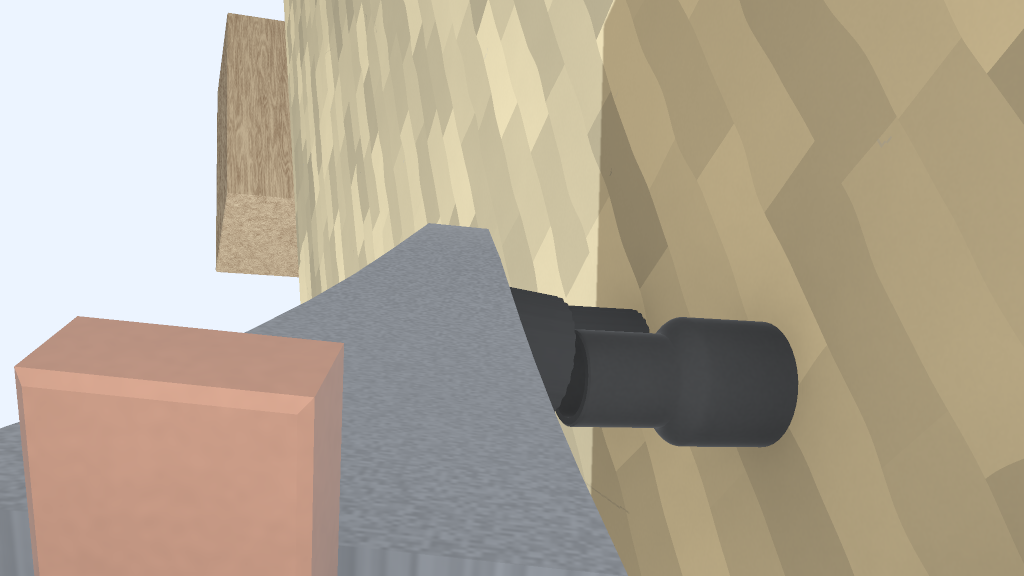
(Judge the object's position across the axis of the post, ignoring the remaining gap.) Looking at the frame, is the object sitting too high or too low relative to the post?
Too high
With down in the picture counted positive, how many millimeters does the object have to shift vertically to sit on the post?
2.8 mm
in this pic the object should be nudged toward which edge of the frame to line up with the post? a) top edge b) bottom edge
b
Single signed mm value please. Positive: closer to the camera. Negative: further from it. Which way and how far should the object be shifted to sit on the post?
2.2
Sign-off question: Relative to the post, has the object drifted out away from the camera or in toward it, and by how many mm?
Out away from the camera, 2.2 mm
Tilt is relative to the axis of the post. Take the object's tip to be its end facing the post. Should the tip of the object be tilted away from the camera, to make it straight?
No
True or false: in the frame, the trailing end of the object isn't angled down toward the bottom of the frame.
True
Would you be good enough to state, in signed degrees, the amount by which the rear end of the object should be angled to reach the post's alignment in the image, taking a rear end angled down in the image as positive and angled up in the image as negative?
+6.7°
